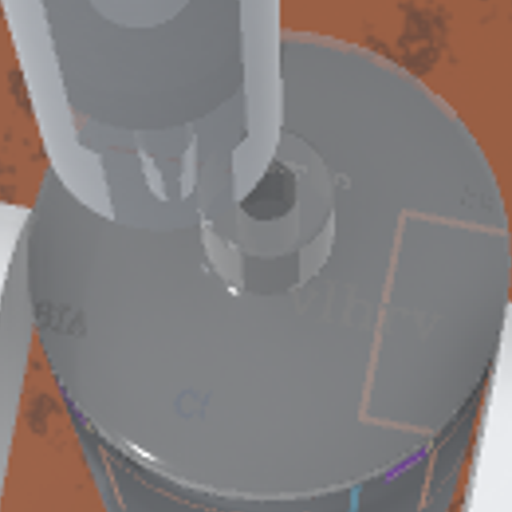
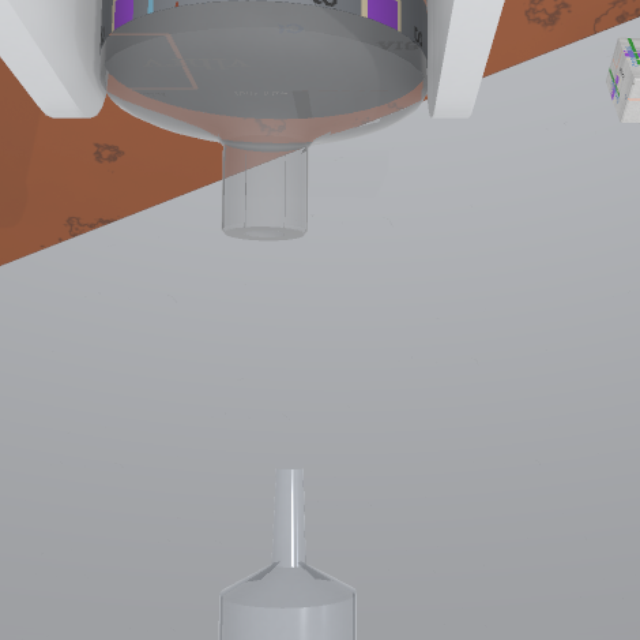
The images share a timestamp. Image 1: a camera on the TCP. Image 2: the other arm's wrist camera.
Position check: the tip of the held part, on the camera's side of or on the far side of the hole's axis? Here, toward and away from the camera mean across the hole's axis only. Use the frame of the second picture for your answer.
camera's side
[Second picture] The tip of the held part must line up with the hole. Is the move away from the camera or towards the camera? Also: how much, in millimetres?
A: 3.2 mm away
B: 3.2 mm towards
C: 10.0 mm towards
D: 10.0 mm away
D
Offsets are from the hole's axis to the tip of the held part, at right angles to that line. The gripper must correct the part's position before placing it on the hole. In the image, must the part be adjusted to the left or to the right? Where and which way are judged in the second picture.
To the left
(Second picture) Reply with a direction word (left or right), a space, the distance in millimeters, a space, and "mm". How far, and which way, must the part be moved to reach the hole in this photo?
left 3.3 mm
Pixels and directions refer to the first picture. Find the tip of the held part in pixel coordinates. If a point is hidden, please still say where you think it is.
(171, 181)
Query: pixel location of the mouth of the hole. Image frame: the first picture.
(266, 189)
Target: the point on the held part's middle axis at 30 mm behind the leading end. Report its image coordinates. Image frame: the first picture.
(146, 17)
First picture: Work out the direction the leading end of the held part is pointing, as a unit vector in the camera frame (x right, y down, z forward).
[-0.02, 0.25, 0.97]
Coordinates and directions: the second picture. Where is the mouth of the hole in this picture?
(264, 233)
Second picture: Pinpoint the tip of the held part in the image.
(289, 468)
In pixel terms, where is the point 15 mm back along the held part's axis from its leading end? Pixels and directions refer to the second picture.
(288, 606)
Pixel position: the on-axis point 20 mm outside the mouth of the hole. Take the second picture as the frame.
(262, 391)
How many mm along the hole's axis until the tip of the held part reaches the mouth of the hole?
28.6 mm
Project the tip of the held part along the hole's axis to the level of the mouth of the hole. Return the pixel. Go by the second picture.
(292, 219)
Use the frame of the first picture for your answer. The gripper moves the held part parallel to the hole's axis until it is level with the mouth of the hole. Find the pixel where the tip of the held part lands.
(189, 293)
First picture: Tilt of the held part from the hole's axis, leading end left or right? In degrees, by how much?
0 deg
